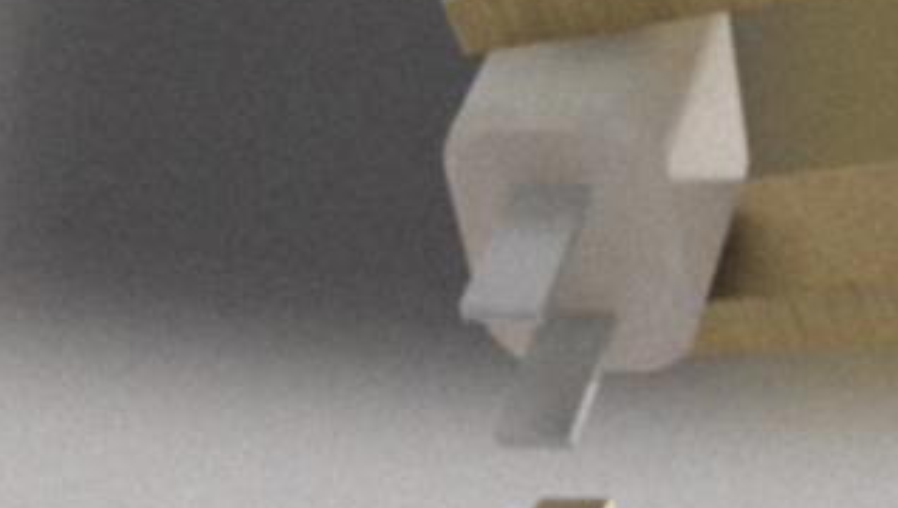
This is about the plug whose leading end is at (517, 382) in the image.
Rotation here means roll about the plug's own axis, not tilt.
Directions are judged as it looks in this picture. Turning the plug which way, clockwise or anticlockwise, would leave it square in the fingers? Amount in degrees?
anticlockwise, 11°

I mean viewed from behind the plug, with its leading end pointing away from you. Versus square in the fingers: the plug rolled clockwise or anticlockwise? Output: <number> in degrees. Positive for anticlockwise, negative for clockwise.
+11

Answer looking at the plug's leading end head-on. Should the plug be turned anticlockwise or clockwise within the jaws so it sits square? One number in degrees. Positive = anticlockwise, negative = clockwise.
+11

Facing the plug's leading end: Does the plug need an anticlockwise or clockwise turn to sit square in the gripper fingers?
anticlockwise
